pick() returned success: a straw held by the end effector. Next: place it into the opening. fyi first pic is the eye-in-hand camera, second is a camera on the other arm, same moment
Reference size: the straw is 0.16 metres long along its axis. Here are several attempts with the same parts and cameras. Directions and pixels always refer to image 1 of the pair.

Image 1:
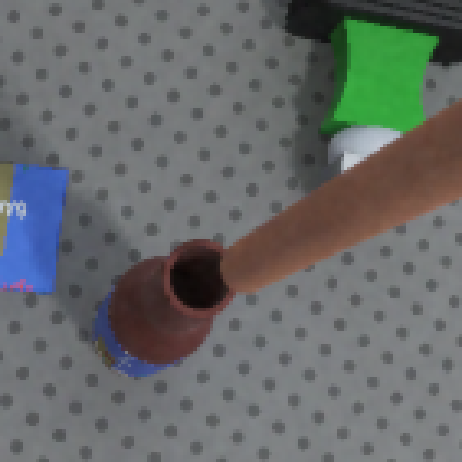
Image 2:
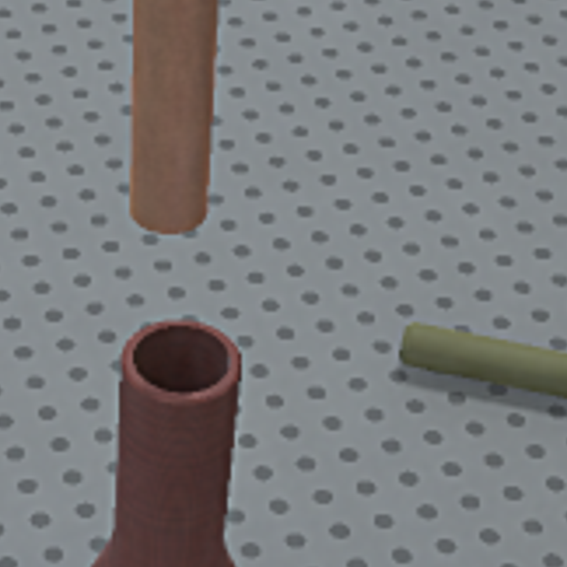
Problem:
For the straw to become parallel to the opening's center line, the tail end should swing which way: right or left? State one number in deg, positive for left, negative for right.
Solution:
2

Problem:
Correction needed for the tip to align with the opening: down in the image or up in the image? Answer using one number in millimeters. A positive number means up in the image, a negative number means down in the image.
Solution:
0.9

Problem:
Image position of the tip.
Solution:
(245, 267)

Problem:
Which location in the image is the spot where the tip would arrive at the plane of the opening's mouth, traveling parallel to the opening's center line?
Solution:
(222, 283)

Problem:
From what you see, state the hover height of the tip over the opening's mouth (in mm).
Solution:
20.0

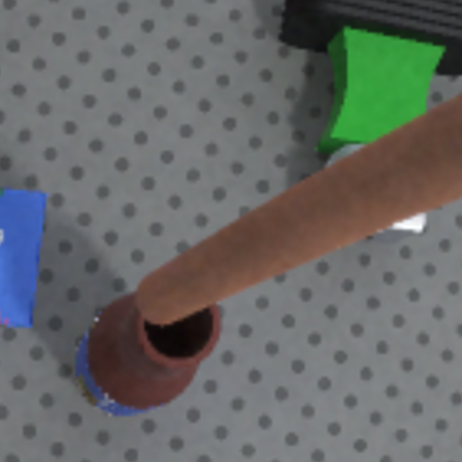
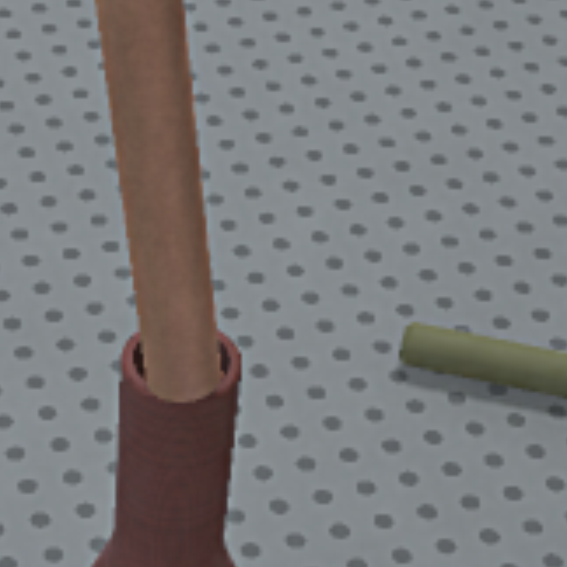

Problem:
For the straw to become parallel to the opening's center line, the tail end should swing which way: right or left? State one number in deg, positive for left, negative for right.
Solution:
9

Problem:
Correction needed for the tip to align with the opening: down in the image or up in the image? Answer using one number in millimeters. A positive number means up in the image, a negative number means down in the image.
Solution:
-3.8

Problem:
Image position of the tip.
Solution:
(161, 298)

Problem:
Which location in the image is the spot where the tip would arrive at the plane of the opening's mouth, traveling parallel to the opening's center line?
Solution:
(159, 299)

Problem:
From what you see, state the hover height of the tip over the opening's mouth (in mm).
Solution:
2.0
